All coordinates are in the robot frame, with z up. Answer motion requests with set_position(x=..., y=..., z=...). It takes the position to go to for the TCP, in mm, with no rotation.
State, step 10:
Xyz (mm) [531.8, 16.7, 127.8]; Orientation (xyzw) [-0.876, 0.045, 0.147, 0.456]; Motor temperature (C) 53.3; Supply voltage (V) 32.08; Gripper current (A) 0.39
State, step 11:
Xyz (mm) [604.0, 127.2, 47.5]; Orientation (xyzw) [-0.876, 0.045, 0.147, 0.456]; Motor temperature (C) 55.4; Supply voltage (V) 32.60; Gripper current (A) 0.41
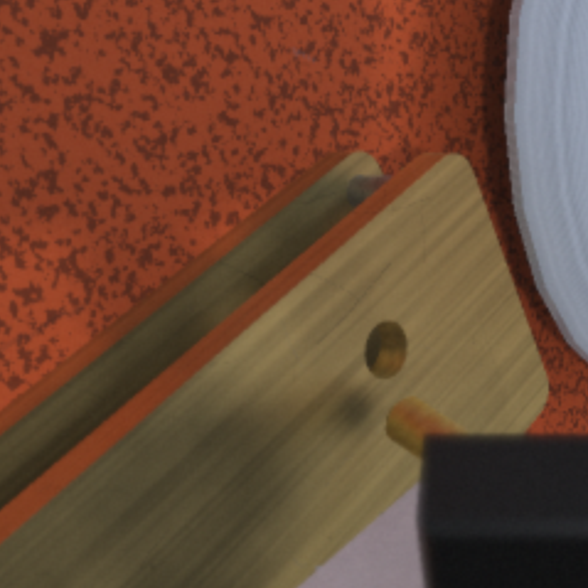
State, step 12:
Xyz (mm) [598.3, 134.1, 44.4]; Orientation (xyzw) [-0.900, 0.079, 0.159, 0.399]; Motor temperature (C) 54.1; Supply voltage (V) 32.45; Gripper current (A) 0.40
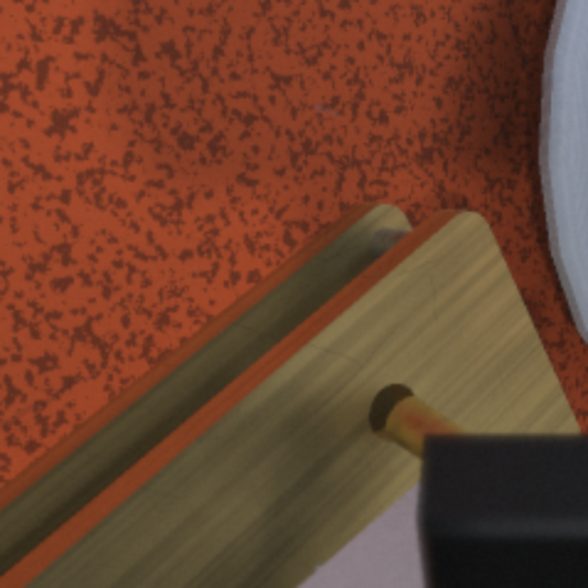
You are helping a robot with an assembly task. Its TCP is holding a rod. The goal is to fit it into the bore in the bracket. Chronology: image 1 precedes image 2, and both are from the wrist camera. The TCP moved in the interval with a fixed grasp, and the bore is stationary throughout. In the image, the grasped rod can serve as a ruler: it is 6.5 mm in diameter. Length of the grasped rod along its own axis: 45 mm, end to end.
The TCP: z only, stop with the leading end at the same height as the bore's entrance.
set_position(x=598.3, y=134.1, z=43.5)
